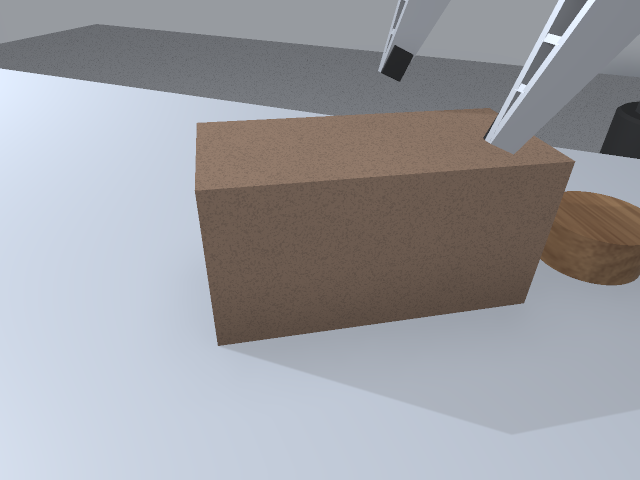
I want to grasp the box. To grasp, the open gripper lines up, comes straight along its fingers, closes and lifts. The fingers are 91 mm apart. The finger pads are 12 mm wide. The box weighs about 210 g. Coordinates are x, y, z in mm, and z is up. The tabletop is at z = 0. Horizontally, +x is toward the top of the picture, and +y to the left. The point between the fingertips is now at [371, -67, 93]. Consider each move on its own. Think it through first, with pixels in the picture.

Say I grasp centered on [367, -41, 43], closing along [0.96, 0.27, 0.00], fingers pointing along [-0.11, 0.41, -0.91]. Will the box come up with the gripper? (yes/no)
Open fingertips: [338, 168] and [404, 261]
Their height above the table: 43 mm
Way in: clear.
The fingers overlap it by 41 mm from their tips.
Width at the pads: 70 mm
Once gripped, the pads press on it head-on.
Weight: about 210 g
Center of mass: [366, 216]
The pads can hold that.
Answer: yes

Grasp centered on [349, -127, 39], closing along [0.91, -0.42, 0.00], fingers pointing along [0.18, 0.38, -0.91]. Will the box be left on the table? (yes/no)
Open fingertips: [547, 295] and [554, 195]
Their height above the table: 39 mm
Way in: clear.
The fingers overlap it by 6 mm from their tips.
They meet a corner or a slope.
That's too steep for friction to hold.
Answer: yes

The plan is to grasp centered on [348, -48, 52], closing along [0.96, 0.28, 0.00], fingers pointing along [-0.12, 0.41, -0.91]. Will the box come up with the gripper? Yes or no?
Open fingertips: [352, 169] and [435, 272]
Their height above the table: 52 mm
Way in: a finger hits the box at [386, 115].
Answer: No

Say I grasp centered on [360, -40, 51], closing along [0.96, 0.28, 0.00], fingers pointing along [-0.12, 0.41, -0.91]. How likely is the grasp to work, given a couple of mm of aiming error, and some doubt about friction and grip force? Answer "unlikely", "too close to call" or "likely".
Open fingertips: [335, 160] and [408, 255]
Their height above the table: 51 mm
Way in: clear.
The fingers overlap it by 33 mm from their tips.
Width at the pads: 70 mm
Once gripped, the pads press on it head-on.
Weight: about 210 g
Center of mass: [366, 216]
The pads can hold that.
Answer: likely

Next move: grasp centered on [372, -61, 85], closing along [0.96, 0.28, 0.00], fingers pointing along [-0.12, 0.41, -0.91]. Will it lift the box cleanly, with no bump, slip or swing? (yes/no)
Open fingertips: [376, 93] and [470, 163]
Their height above the table: 85 mm
Way in: clear.
Between the pads: nothing. They close 5 mm short of it.
Answer: no
